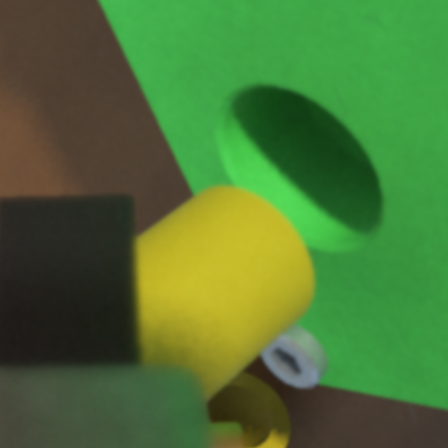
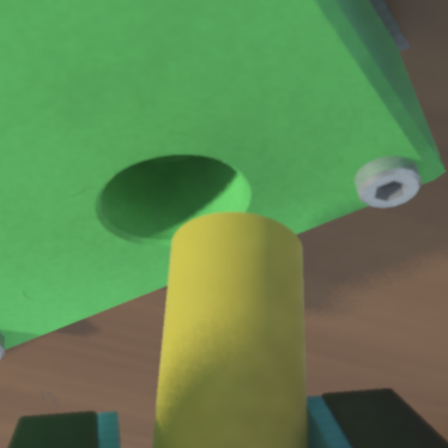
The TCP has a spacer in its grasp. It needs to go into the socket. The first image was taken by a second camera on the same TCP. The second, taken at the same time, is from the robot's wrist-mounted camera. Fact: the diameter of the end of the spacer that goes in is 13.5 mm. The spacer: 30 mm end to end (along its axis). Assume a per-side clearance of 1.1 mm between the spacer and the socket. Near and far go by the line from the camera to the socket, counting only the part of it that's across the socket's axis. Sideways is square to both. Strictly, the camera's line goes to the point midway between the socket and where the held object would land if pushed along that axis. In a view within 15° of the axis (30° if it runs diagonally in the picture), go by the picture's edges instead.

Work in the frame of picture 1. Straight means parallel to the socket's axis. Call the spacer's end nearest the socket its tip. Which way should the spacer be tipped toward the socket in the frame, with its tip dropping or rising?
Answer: rising
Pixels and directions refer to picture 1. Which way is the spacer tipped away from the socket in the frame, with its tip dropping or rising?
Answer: dropping
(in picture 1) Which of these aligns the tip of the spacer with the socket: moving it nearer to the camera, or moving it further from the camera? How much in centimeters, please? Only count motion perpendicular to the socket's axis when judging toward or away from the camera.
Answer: Nearer, 0.55 cm
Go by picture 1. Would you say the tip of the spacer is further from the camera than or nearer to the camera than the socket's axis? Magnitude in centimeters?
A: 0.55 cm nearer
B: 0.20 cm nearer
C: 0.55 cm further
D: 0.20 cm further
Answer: C
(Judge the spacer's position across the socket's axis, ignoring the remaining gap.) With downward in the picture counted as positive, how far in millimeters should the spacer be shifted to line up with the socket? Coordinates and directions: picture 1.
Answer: -2.3 mm
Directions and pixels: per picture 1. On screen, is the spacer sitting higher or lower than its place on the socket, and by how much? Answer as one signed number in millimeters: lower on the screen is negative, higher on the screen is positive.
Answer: -2.3 mm
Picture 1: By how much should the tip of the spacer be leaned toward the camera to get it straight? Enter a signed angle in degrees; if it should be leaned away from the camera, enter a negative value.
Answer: 9°
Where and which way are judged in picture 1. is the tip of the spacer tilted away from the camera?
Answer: yes
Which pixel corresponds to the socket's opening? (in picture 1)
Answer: (296, 170)
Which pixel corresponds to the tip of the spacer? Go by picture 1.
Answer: (245, 257)
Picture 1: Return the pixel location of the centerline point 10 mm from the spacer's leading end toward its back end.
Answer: (172, 316)
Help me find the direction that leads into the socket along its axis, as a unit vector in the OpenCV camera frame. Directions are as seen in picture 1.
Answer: [0.67, -0.57, 0.48]
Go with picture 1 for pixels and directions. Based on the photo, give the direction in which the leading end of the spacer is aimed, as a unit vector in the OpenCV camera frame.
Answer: [0.67, -0.44, 0.60]
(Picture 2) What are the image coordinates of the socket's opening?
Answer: (173, 203)
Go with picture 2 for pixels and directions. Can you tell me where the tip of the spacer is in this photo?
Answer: (236, 249)
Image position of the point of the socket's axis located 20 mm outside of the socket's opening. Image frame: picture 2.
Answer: (194, 387)
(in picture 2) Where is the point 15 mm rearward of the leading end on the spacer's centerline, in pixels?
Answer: (231, 394)
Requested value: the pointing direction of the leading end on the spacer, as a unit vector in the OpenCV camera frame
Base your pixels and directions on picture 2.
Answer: [0.08, -0.69, 0.72]
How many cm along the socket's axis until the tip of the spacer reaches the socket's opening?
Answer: 0.60 cm
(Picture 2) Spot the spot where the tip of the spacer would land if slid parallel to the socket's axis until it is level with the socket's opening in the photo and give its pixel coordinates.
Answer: (228, 201)
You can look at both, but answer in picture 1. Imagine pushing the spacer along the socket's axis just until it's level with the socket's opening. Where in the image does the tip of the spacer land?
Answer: (287, 216)
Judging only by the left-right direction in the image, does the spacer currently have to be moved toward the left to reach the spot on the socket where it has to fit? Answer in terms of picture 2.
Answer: Yes
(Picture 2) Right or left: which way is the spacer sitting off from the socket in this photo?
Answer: right
